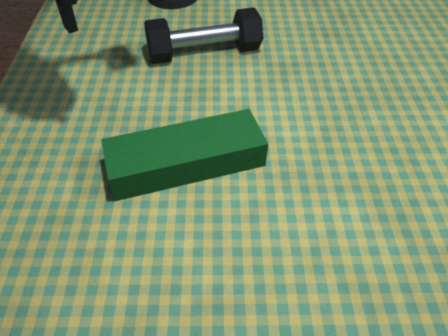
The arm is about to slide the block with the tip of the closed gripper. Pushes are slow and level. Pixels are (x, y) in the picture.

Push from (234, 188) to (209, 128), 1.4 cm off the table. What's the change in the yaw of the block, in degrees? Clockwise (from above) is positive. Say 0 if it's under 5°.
-41
